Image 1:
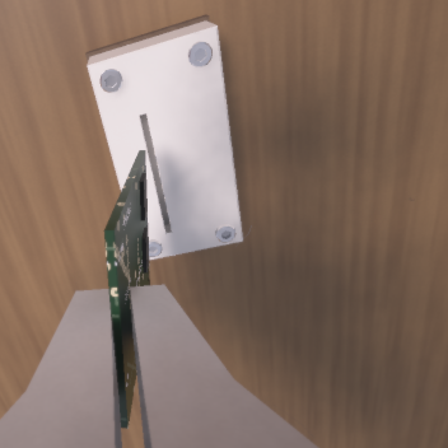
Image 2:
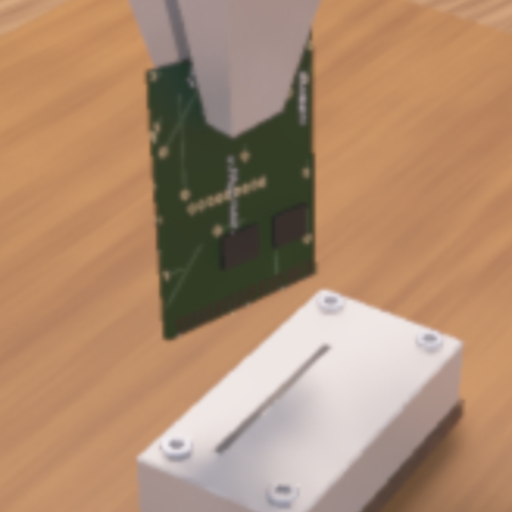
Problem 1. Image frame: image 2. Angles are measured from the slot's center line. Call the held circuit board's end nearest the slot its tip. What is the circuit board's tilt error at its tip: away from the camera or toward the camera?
The tip is off by 11° toward the camera.
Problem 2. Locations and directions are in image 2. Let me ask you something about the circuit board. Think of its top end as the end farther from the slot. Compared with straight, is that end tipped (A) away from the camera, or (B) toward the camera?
A
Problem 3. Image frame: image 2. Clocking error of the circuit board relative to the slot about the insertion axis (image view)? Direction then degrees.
CW 10 deg
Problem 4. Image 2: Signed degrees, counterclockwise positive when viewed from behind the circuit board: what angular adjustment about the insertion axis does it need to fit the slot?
+10
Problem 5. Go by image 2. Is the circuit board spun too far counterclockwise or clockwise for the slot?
Clockwise
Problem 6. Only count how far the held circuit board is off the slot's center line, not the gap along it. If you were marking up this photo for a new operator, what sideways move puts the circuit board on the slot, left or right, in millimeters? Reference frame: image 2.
Right, 6.3 mm
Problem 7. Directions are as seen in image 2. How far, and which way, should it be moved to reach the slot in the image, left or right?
6.3 mm right
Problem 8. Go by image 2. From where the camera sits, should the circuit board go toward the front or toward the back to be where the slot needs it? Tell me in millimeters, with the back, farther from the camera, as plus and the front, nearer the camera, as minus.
-1.0 mm
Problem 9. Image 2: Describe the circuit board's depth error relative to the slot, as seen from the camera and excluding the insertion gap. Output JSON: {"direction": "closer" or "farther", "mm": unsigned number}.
{"direction": "farther", "mm": 1.0}
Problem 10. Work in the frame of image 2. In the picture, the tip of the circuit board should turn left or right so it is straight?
left
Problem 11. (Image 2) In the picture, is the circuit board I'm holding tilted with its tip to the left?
No
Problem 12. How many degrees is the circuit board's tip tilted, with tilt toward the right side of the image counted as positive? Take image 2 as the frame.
2°
